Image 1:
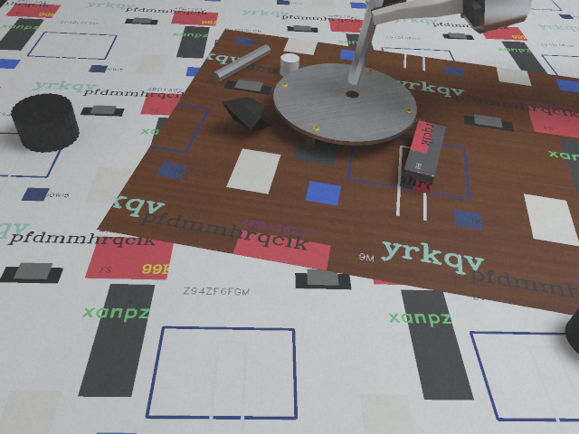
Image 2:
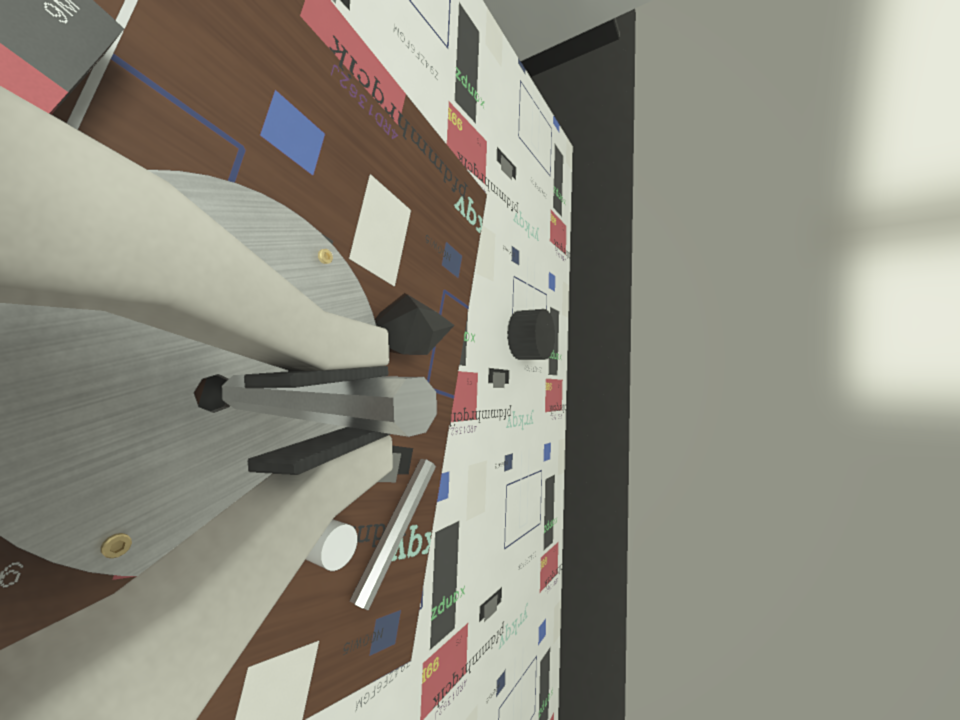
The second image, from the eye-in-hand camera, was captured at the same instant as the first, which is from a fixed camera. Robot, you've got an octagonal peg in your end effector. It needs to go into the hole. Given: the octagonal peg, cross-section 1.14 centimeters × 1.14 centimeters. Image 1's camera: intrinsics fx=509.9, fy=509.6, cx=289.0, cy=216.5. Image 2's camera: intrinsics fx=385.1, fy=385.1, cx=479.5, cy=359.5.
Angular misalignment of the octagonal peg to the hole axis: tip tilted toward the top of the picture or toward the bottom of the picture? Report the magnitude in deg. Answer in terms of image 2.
up, 0.1 degrees
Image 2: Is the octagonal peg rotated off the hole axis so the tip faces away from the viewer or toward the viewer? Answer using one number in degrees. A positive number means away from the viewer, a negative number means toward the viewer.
6.0
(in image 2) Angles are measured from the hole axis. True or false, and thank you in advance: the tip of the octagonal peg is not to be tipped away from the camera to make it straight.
True
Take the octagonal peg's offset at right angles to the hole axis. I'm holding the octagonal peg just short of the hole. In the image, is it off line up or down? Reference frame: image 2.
up
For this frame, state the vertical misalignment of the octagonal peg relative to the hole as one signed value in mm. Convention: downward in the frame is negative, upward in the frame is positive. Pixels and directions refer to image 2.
+1.5 mm
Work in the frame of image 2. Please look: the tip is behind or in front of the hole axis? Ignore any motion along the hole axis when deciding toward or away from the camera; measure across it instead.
behind
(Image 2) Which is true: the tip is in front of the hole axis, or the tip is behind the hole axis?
behind
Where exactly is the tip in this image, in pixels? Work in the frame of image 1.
[353, 81]
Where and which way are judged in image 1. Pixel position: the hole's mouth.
[352, 94]
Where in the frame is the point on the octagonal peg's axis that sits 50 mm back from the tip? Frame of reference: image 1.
[367, 32]
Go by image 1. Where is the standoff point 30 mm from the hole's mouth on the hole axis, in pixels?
[356, 66]
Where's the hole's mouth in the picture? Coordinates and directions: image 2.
[216, 393]
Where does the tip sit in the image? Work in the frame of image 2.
[241, 391]
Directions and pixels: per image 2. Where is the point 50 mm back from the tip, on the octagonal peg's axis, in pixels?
[318, 397]
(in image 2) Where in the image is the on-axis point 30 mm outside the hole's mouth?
[261, 397]
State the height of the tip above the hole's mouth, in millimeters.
15.0 mm
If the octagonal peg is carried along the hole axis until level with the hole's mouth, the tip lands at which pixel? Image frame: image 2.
[220, 389]
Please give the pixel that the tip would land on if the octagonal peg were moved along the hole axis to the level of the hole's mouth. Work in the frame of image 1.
[351, 95]
